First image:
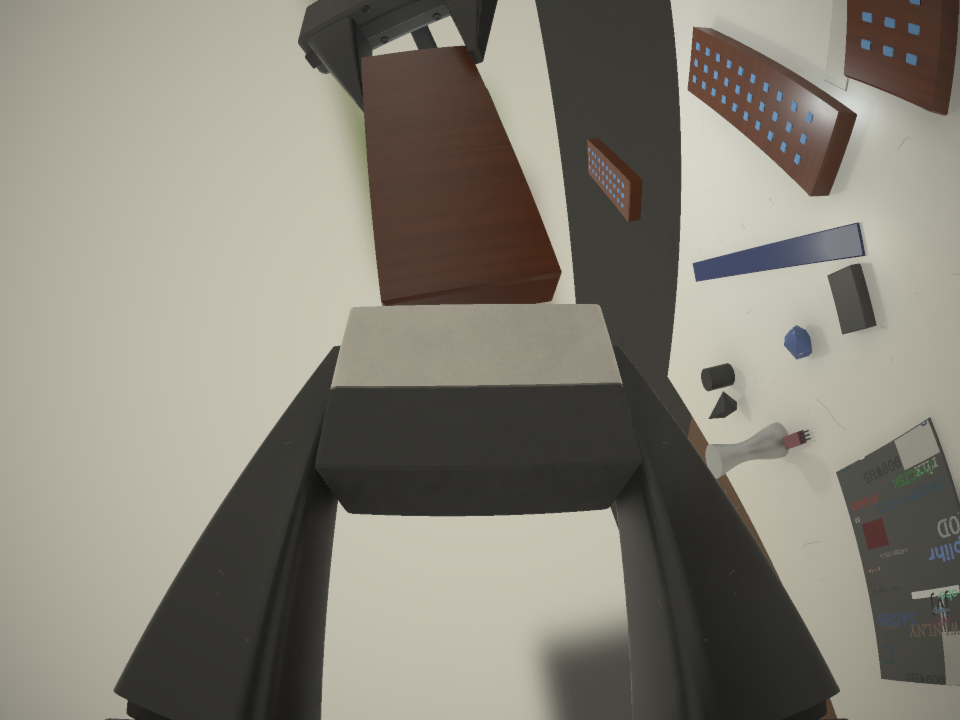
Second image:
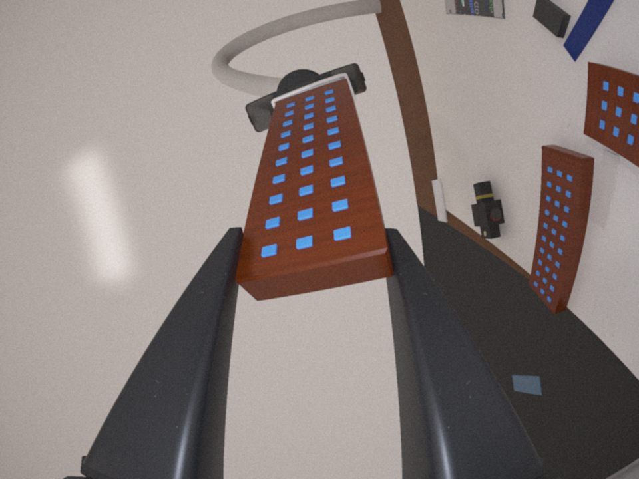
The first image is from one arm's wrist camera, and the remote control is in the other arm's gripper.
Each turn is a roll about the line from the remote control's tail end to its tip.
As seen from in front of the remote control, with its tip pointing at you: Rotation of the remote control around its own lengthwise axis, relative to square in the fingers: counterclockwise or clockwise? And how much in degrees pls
clockwise, 21°
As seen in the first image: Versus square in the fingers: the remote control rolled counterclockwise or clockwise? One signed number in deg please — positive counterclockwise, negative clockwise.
-21
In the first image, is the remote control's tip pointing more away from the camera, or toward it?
toward
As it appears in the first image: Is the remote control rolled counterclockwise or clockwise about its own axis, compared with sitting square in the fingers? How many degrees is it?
clockwise, 21°
